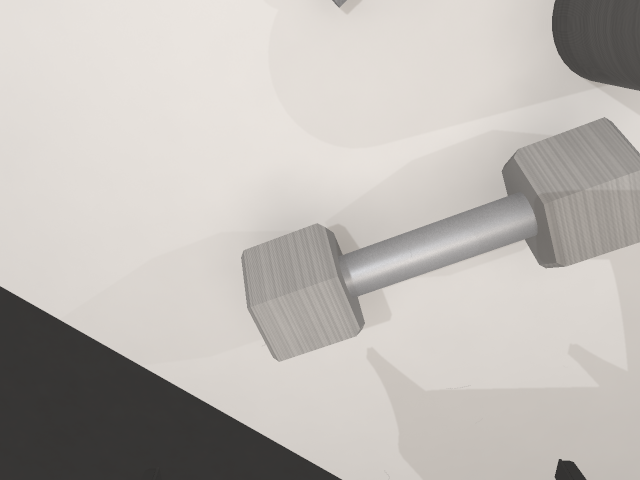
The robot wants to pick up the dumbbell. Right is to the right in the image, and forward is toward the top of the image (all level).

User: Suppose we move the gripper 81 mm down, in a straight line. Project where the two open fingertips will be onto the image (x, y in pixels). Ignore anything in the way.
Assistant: (217, 309) and (466, 304)

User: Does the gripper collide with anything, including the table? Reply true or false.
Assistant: false
